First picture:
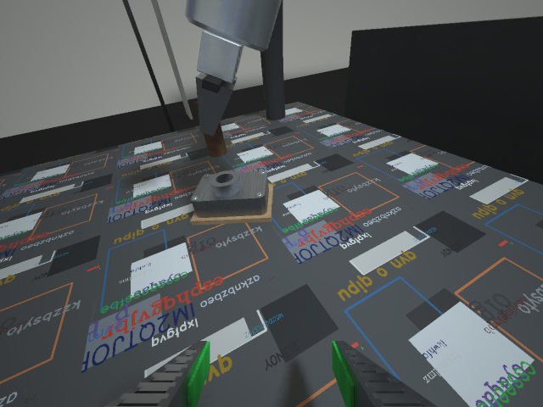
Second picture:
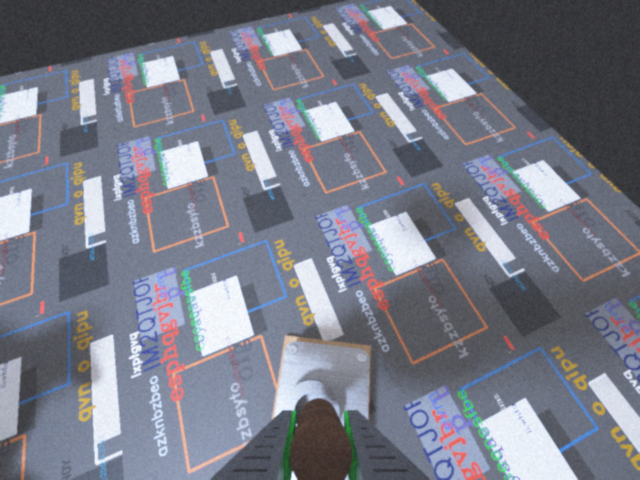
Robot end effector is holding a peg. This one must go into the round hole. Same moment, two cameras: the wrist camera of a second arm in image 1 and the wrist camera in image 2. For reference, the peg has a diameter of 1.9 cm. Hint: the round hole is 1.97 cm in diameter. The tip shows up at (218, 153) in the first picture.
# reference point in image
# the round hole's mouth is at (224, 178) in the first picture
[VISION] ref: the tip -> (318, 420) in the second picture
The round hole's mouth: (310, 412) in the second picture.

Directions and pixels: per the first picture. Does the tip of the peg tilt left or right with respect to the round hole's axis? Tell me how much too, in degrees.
0.0°

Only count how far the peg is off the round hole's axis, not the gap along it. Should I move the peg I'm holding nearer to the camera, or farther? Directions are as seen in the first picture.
I should move it nearer.
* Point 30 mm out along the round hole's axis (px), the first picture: (217, 153)
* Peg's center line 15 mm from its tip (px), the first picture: (214, 140)
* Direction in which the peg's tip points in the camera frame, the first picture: [0.11, 0.81, 0.57]
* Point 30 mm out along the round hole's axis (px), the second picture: (308, 422)
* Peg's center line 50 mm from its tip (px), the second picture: (320, 449)
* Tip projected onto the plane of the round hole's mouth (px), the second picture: (318, 411)
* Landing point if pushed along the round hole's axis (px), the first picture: (224, 176)
